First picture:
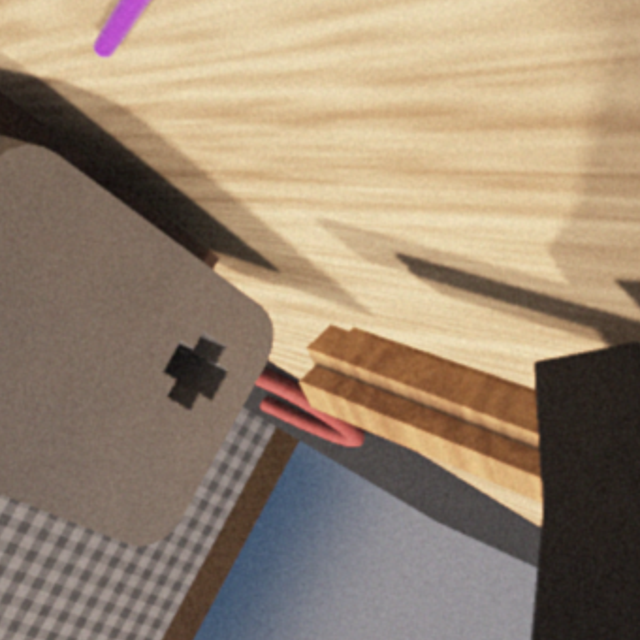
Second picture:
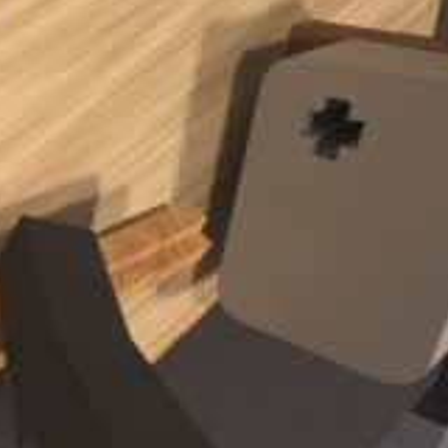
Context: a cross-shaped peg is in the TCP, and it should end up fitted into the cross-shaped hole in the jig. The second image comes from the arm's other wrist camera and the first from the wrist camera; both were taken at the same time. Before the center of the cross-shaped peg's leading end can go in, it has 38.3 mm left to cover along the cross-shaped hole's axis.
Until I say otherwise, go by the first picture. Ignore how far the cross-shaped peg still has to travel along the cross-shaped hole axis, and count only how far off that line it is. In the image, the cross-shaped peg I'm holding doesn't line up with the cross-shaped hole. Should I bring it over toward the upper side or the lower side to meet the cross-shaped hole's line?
lower

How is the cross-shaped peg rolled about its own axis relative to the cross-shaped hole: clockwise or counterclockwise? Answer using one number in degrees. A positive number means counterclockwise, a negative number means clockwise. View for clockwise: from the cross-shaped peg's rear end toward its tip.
-23

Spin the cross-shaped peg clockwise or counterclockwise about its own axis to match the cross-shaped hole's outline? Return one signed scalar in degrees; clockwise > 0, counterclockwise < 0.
-23

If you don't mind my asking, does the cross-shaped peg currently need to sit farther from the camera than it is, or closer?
farther

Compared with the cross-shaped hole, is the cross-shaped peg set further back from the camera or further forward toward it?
Further forward

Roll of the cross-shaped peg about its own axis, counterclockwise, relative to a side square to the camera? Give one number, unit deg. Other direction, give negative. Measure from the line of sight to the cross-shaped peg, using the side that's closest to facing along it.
-33

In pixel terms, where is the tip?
(329, 365)

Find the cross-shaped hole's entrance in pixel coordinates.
(197, 371)

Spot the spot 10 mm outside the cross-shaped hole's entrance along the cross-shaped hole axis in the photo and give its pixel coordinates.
(235, 388)

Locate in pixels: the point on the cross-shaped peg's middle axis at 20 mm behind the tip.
(438, 406)

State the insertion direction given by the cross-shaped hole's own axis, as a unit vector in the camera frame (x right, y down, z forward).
[-0.76, -0.29, 0.58]

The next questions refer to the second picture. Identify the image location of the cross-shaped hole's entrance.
(328, 129)

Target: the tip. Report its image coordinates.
(182, 230)

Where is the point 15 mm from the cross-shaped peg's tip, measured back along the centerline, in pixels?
(135, 253)

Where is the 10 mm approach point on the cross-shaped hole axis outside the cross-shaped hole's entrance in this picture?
(306, 139)

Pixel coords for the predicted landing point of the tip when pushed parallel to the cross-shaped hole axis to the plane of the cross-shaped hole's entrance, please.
(280, 183)

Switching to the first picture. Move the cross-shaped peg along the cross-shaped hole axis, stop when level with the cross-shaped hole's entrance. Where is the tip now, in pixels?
(160, 300)
